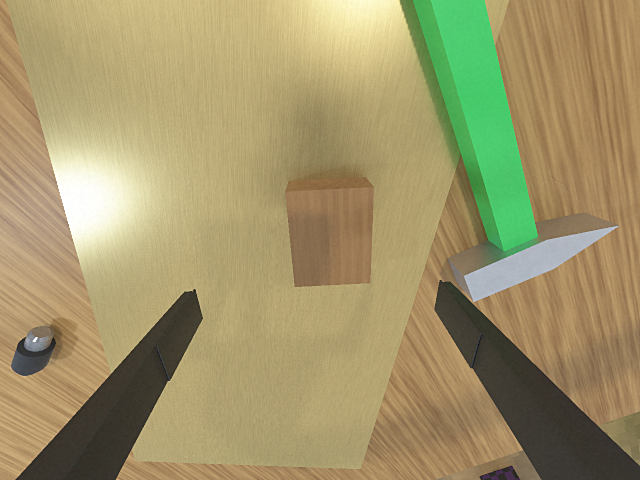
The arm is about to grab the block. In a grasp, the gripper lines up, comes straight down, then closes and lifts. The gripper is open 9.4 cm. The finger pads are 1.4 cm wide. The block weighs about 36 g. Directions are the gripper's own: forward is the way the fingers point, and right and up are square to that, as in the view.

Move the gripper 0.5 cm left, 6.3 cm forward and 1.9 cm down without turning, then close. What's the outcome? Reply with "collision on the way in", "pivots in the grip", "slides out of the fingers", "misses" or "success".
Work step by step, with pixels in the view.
Open fingertips: (234, 265) and (382, 260)
Their height above the table: 0.7 cm
Way in: clear.
The fingers overlap it by 1.6 cm from their tips.
Width at the pads: 4.6 cm
Once gripped, the pads press on it about 5° from head-on.
Weight: about 36 g
Center of mass: (329, 232), 2.5 cm horizontally from the middle of where it's gripped
The pads can hold that.
Answer: success
